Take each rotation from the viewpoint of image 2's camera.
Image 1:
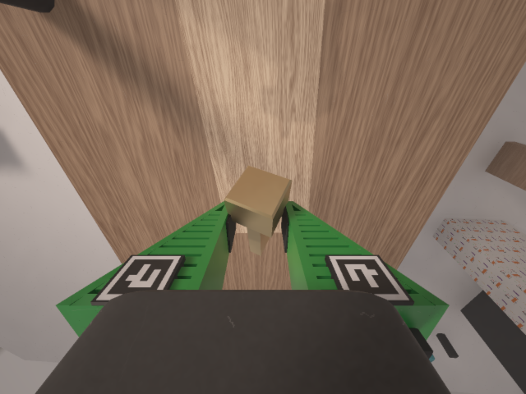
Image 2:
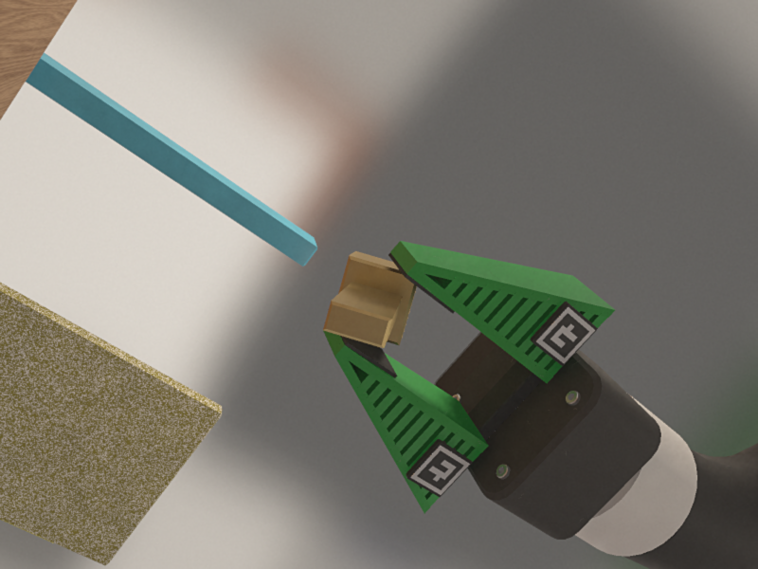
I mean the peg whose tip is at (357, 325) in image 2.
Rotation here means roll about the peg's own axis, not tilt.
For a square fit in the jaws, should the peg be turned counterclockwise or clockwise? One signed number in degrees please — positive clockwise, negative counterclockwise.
25

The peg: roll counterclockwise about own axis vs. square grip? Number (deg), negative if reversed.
25
